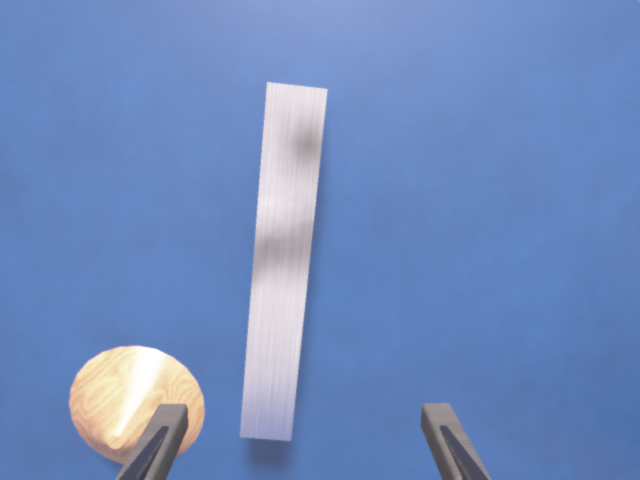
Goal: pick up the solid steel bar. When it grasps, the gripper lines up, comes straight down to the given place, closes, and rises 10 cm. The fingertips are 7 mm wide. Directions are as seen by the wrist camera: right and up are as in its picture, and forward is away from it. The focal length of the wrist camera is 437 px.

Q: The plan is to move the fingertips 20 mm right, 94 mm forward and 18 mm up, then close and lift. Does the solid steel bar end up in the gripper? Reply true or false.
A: false

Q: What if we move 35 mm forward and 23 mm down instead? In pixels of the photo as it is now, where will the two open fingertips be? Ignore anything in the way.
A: (213, 438) and (401, 437)

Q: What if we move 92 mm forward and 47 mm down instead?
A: (239, 434) and (382, 434)

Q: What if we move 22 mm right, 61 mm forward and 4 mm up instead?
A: (273, 355) and (437, 356)

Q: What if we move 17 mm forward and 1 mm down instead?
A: (202, 401) and (410, 401)

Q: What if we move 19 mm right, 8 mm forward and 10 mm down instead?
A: (247, 433) and (467, 433)

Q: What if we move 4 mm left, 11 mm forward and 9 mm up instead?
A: (186, 379) and (403, 379)
